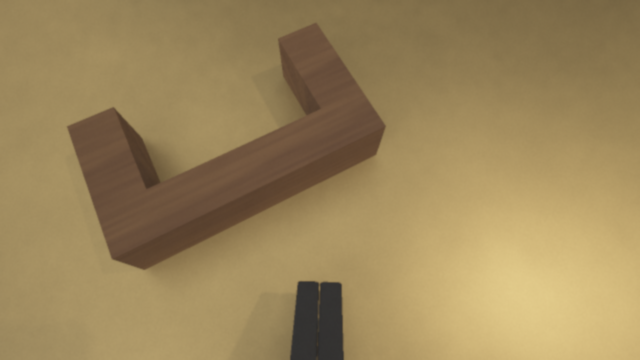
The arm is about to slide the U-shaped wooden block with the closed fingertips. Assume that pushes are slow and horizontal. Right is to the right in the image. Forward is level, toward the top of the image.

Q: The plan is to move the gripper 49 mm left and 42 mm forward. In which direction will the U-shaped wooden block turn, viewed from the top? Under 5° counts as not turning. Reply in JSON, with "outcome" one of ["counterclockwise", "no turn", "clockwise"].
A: {"outcome": "clockwise"}
